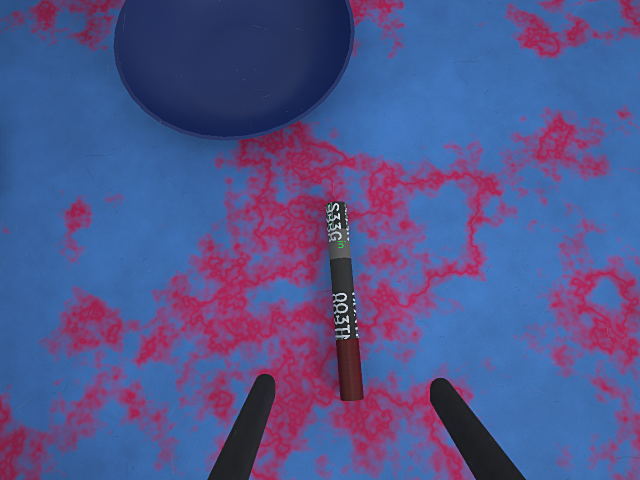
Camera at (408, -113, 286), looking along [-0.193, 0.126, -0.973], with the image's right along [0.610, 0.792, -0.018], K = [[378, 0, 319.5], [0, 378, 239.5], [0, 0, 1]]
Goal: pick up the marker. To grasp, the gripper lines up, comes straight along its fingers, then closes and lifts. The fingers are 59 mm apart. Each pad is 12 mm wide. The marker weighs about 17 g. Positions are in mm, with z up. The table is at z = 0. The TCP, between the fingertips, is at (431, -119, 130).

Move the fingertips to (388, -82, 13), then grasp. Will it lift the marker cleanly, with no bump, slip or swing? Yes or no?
No

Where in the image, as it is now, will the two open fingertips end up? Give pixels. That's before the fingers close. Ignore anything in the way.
(303, 279) and (384, 281)

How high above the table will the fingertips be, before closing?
13 mm

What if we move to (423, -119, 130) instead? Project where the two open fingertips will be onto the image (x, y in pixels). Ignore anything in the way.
(263, 369) and (414, 373)

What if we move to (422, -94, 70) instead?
(316, 327) and (423, 329)

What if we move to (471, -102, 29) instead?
(355, 398) and (448, 401)

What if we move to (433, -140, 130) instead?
(235, 427) and (390, 431)

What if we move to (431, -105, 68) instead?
(311, 354) and (418, 356)

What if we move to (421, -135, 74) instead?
(254, 374) and (365, 377)

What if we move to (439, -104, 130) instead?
(319, 378) and (472, 381)

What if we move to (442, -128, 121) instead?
(276, 422) and (424, 425)
